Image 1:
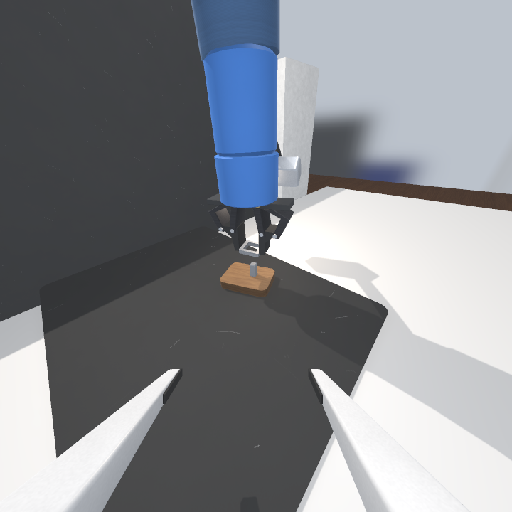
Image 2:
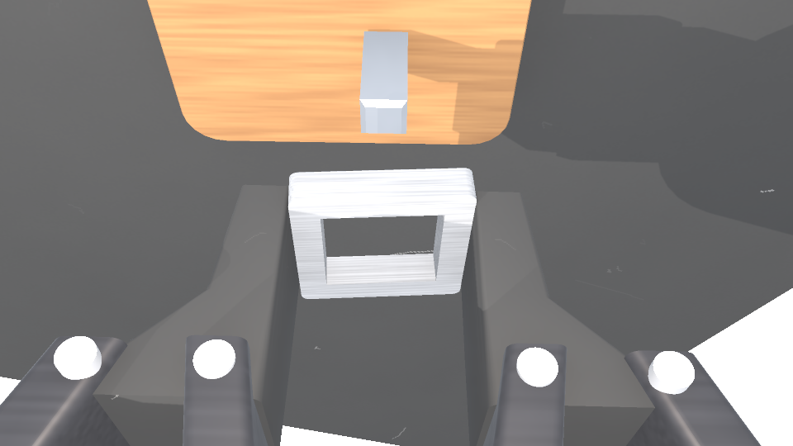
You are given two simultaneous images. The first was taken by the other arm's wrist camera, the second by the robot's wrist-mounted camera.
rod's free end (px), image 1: (253,263)
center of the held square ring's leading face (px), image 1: (252,250)
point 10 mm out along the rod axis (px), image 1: (252,257)
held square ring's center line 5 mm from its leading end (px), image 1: (252,246)
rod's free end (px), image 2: (383,120)
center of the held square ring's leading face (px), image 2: (380,223)
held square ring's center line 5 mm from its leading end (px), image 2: (382,251)
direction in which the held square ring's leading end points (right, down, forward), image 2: [-0.06, -0.80, 0.59]
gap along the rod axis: 20.9 mm
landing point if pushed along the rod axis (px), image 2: (383,124)
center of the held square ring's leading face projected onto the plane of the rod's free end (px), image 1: (253,263)

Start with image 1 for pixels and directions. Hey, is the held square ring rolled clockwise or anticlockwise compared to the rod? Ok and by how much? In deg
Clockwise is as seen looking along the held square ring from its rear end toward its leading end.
clockwise, 1°

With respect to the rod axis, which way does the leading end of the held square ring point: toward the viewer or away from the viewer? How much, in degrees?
away, 2°

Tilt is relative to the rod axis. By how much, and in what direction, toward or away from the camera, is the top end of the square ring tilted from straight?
2° toward the camera

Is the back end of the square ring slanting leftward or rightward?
It slants rightward.

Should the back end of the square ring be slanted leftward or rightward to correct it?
It should be slanted leftward.

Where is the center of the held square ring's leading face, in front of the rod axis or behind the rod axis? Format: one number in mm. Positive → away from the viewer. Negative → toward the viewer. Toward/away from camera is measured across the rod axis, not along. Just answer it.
-0.8

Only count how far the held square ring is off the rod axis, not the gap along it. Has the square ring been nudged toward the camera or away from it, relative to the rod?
Toward it

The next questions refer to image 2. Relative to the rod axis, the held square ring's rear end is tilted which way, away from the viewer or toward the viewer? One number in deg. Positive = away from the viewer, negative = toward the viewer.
1
